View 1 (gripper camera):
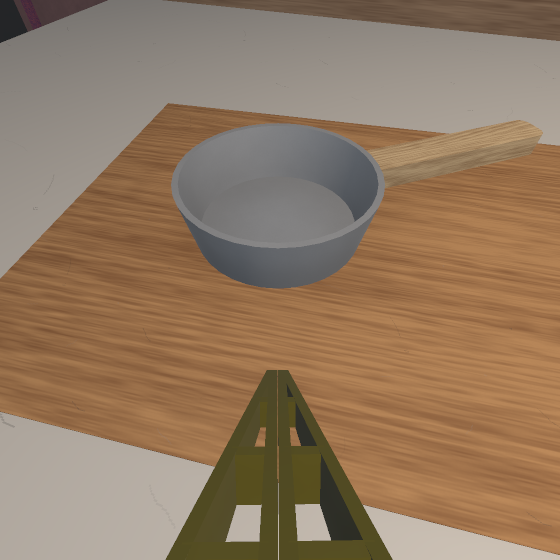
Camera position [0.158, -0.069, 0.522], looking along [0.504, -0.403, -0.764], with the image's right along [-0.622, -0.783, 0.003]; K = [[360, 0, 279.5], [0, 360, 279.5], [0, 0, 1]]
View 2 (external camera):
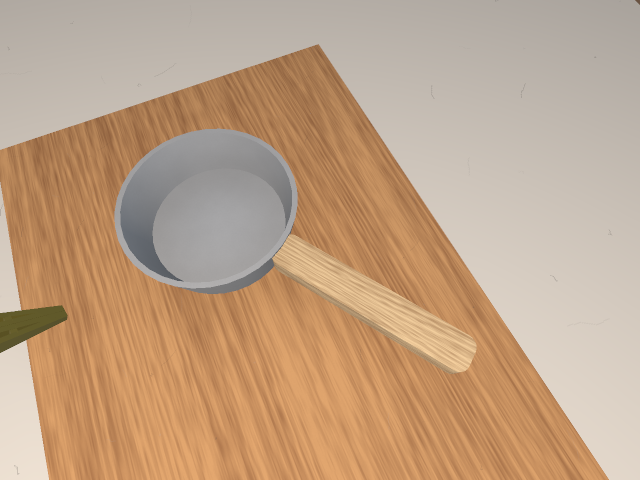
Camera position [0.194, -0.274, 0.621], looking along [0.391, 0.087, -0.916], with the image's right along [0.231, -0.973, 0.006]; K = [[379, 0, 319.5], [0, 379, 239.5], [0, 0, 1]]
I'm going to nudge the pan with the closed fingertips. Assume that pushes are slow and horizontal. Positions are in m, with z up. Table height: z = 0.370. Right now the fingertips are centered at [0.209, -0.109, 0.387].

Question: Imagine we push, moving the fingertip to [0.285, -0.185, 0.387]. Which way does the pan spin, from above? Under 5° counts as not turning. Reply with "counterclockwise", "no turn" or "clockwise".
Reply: no turn
